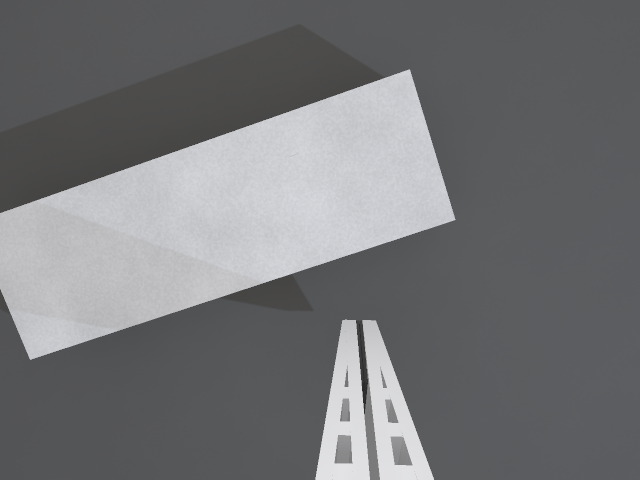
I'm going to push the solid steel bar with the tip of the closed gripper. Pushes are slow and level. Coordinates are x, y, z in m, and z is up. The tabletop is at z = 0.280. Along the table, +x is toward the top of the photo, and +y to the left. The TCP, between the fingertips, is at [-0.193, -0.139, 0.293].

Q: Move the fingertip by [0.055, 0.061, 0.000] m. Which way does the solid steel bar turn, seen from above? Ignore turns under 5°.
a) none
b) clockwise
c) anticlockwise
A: c

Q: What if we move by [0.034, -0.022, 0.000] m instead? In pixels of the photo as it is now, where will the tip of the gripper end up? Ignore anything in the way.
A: [432, 227]
